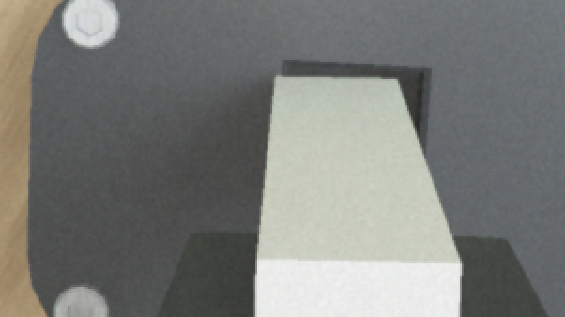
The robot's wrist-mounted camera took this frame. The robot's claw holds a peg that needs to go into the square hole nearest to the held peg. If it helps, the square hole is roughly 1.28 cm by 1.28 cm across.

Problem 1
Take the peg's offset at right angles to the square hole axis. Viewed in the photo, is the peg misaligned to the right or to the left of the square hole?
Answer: Left

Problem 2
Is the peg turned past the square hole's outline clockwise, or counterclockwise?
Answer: counterclockwise

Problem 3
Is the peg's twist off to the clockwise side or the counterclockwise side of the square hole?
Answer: counterclockwise

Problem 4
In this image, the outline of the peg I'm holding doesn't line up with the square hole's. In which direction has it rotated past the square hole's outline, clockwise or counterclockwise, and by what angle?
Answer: Counterclockwise, 2°.
